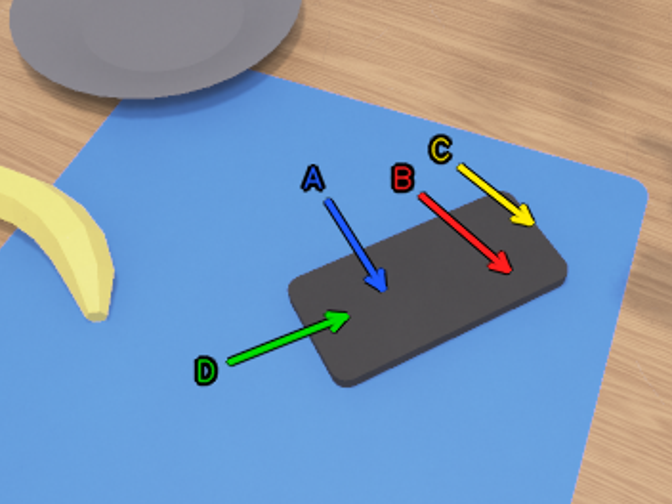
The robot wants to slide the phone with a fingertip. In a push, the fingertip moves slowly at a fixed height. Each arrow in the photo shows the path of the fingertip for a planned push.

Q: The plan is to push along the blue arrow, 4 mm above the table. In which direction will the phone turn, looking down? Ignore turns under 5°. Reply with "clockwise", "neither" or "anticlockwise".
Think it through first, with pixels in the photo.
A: The push goes from [328, 201] to [382, 288].
In the photo, it goes mostly down.
The center of mass is at [429, 282].
The push's line passes left of the center of mass.
Pushing down, left of the center of mass, turns it counterclockwise.
Answer: anticlockwise
